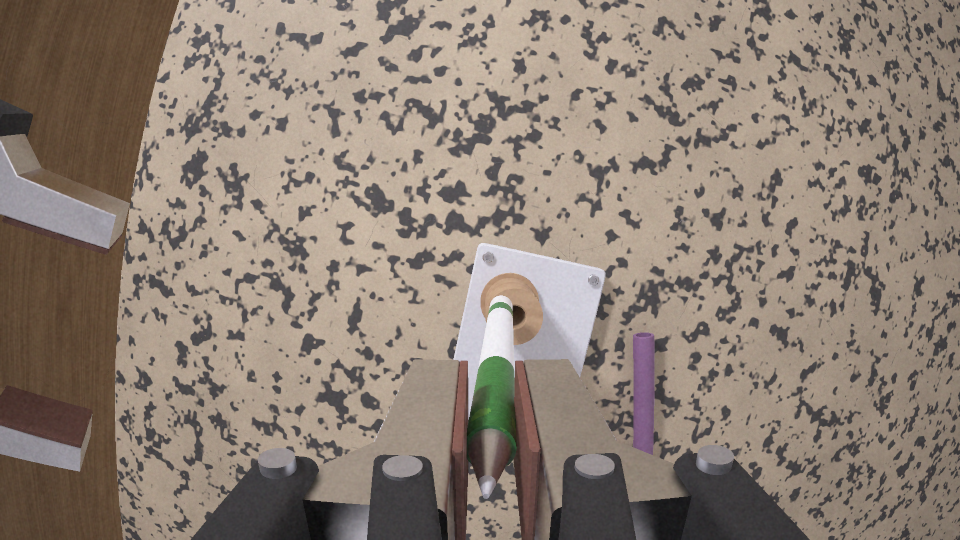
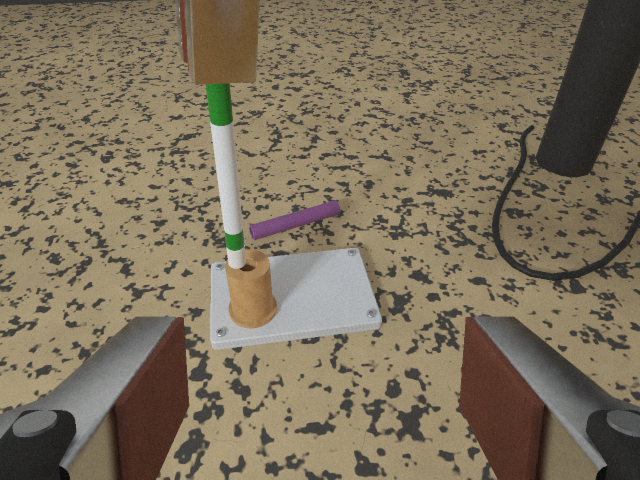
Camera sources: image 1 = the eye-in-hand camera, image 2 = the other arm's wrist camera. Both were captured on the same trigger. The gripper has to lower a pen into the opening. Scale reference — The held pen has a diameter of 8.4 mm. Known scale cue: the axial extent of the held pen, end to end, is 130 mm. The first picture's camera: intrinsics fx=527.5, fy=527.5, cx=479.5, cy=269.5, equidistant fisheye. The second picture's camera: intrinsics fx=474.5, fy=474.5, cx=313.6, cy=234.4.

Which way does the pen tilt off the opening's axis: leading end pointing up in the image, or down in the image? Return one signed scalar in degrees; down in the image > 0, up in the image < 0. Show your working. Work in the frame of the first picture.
Leading end at (501, 306)
50 mm back along its center line: (498, 341)
If it were straight, that would be at (508, 338)
The difference has a component of 2.9 px down in the image
At about 3.49 px/mm, that's 2.9 / 3.49 = 0.8 mm
Its rear end leans asin(0.8 / 50) = 1° that way, so its leading end points up in the image
Answer: -1
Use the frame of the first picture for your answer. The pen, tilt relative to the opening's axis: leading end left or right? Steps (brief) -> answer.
Leading end at (501, 306)
50 mm back along its center line: (498, 341)
If it were straight, that would be at (508, 338)
The difference has a component of 9.6 px left
At about 3.6 px/mm, that's 9.6 / 3.6 = 2.7 mm
Its rear end leans asin(2.7 / 50) = 3° that way, so its leading end points right
Answer: right
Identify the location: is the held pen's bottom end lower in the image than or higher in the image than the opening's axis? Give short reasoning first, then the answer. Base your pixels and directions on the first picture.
Leading end at (501, 306), opening at (514, 317)
Gap along the axis ≈ 7.8 mm
Pushed straight in, it lands at (500, 302)
Its miss has a component of 14.7 px up in the image
Scale that way ≈ 2.54 px/mm
Offset = 14.7 / 2.54 = 5.8 mm
Answer: higher
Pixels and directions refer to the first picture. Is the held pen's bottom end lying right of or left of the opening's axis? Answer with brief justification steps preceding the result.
Leading end at (501, 306), opening at (514, 317)
Gap along the axis ≈ 7.8 mm
Pushed straight in, it lands at (500, 302)
Its miss has a component of 14.1 px left
Scale that way ≈ 2.59 px/mm
Offset = 14.1 / 2.59 = 5.4 mm
Answer: left
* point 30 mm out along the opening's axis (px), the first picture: (520, 335)
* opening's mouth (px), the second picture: (247, 264)
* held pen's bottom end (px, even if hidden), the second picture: (237, 263)
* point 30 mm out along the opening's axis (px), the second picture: (241, 218)
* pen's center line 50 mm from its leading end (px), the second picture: (228, 180)
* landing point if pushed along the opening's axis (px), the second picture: (239, 274)
